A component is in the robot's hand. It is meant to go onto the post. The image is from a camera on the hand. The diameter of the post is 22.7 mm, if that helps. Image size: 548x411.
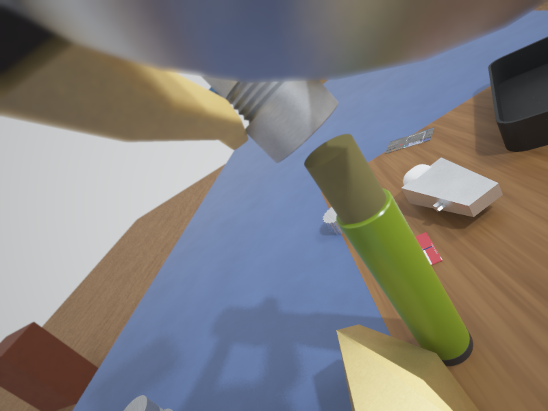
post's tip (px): (327, 150)
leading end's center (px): (305, 133)
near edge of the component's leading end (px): (307, 139)
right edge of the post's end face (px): (351, 135)
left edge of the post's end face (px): (304, 165)
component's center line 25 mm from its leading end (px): (261, 86)
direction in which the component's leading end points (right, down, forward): [0.70, 0.68, 0.21]
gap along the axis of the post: 11.1 mm
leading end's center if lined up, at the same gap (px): (313, 128)
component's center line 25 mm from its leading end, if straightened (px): (270, 78)
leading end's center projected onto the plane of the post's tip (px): (319, 155)
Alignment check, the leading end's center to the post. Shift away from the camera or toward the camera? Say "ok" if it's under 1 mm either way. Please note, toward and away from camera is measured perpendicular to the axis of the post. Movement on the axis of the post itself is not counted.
ok
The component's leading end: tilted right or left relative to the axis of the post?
right
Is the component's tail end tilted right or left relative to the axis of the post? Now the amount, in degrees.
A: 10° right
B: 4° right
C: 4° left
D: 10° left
D
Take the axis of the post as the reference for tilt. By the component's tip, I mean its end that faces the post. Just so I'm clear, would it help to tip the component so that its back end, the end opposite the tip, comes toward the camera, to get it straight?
Yes
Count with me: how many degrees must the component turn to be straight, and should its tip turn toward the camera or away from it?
8 degrees, away from the camera.
